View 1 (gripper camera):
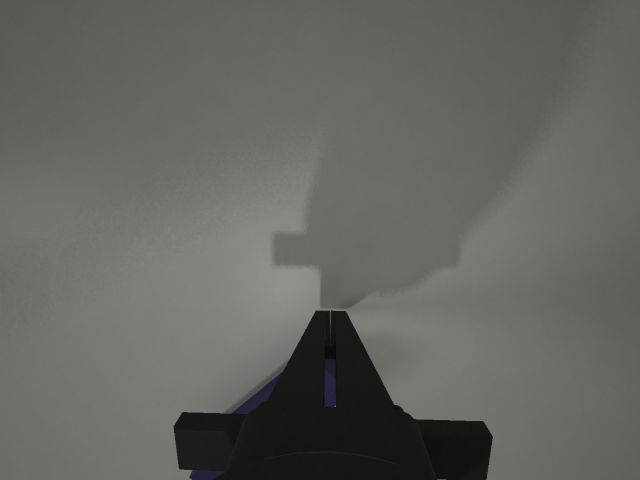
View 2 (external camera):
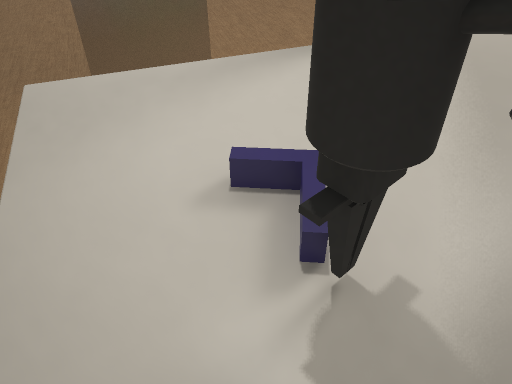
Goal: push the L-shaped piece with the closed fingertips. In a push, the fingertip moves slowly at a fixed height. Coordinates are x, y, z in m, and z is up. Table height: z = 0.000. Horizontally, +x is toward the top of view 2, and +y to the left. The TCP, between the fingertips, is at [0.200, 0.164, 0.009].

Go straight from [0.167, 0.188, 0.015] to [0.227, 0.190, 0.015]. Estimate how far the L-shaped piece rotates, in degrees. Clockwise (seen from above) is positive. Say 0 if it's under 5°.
0
